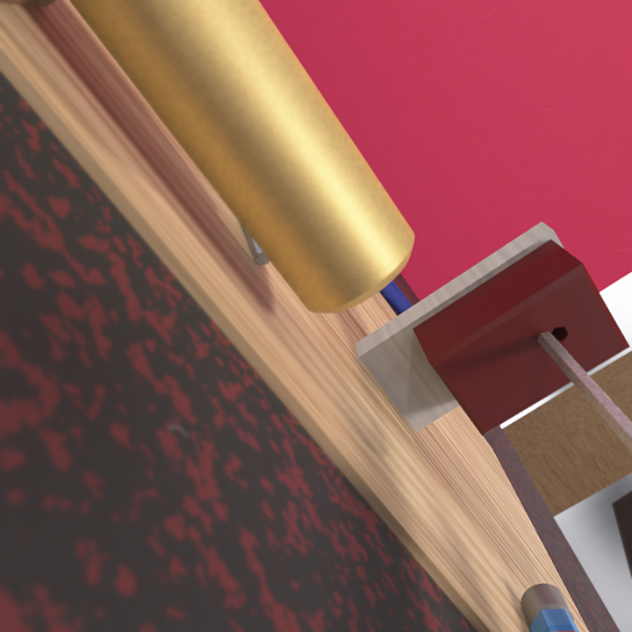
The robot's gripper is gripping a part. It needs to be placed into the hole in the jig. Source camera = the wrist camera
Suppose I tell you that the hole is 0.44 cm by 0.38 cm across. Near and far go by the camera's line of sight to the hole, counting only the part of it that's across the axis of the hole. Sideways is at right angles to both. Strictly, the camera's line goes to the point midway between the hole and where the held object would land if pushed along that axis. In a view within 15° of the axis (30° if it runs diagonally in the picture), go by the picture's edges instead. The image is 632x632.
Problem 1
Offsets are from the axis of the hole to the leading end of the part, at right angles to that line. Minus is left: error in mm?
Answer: -2.8 mm

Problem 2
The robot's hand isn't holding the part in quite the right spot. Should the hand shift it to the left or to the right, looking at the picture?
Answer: It should shift it to the right.

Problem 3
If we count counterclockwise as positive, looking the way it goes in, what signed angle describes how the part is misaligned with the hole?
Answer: 11°

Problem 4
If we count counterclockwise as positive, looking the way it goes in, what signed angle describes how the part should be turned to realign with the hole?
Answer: -11°
